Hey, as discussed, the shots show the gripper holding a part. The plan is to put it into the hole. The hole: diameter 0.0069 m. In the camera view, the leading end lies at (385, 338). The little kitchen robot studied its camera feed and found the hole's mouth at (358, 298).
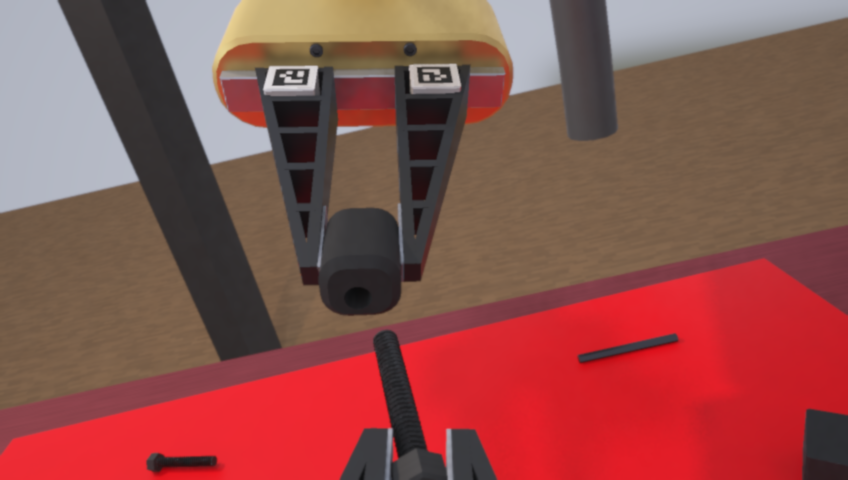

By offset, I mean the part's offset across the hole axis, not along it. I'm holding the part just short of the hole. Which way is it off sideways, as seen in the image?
Right.
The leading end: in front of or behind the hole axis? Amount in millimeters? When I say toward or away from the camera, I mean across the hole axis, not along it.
3 mm behind
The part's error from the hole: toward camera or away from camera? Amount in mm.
Away from camera, 3 mm.
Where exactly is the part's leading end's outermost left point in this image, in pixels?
(372, 339)
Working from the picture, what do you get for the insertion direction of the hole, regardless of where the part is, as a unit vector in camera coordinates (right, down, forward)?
[-0.06, -0.51, 0.86]
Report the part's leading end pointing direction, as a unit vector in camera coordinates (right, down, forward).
[-0.21, -0.50, 0.84]
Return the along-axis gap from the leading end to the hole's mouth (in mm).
12
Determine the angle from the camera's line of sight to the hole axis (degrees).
36
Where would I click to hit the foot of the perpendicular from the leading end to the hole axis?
(356, 328)
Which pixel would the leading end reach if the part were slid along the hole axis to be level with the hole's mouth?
(384, 308)
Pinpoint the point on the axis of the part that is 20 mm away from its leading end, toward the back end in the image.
(400, 402)
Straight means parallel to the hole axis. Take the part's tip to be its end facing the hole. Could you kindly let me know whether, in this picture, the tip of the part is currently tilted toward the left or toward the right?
The tip is tilted toward the left.
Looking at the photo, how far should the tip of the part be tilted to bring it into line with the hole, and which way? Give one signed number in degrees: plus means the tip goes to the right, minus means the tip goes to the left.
9°
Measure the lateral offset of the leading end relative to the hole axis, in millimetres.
7
